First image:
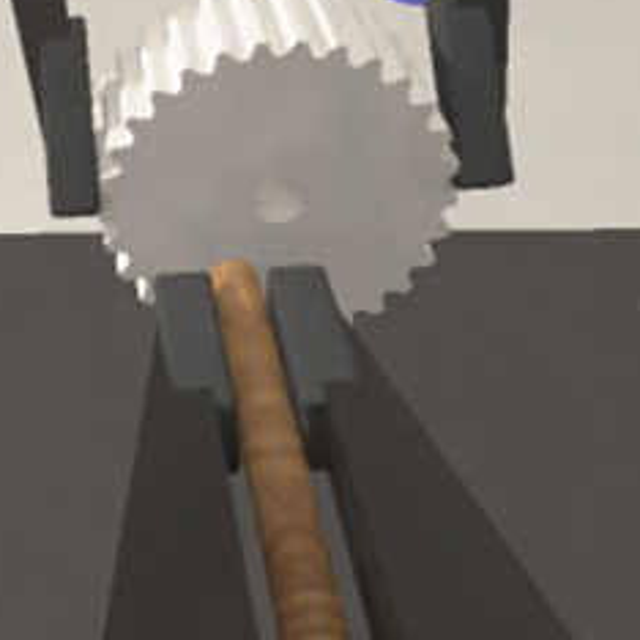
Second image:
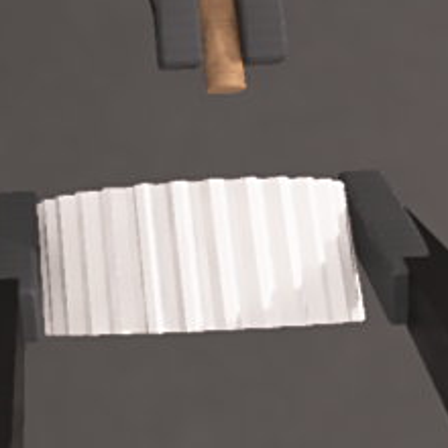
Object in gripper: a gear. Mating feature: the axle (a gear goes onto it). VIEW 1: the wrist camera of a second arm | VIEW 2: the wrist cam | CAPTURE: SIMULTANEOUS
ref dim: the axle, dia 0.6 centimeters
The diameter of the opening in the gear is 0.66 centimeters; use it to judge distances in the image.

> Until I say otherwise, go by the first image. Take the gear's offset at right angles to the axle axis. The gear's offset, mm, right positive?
7.7 mm
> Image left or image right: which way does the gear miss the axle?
Image right
